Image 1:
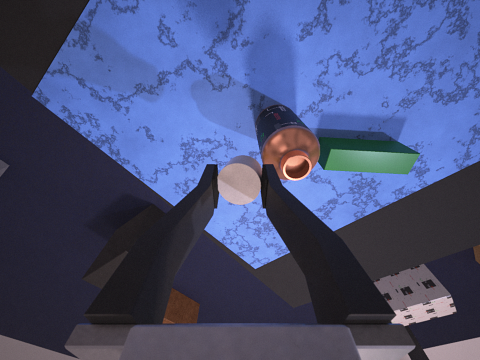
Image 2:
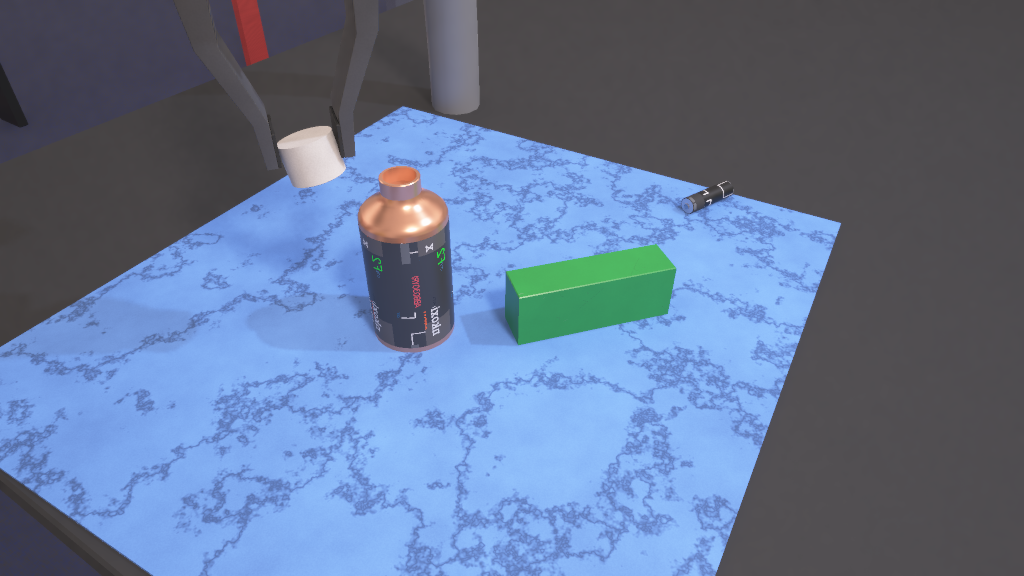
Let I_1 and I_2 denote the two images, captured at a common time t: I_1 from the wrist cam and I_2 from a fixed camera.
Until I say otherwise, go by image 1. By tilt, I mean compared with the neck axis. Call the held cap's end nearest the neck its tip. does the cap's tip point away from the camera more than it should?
yes
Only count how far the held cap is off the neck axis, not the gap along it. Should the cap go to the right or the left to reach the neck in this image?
The right
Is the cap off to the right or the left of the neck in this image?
The left
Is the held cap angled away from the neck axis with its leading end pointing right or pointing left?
Right
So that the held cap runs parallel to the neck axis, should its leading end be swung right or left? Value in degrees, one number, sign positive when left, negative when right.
6
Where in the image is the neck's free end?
(297, 168)
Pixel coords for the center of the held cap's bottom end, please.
(243, 173)
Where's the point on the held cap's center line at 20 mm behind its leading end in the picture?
(239, 183)
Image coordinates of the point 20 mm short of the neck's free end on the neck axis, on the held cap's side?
(303, 181)
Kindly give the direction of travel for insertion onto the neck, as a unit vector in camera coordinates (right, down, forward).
[0.00, -0.53, 0.85]
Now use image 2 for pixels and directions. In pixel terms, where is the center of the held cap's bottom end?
(319, 175)
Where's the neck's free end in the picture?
(399, 175)
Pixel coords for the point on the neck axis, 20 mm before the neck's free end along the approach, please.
(396, 143)
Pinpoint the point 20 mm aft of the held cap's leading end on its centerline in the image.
(305, 141)
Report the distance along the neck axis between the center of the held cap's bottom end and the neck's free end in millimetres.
8 mm
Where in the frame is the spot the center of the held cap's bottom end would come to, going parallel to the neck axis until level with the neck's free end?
(321, 189)
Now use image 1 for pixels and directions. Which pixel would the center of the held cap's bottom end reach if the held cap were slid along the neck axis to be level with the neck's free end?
(243, 168)
